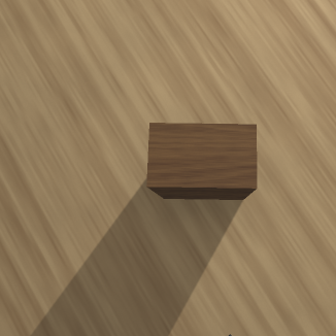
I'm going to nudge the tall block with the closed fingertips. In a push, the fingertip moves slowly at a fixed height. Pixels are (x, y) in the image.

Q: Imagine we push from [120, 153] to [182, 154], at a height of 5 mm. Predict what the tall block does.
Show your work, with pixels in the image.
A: In the image, it goes mostly right.
The center of mass is at [203, 167]. Projected to the push's height, it's at [203, 174].
The push's line passes above the center of mass.
Pushing right, above the center of mass, turns it clockwise.
Answer: It slides, and turns clockwise by about 20° (seen from above).
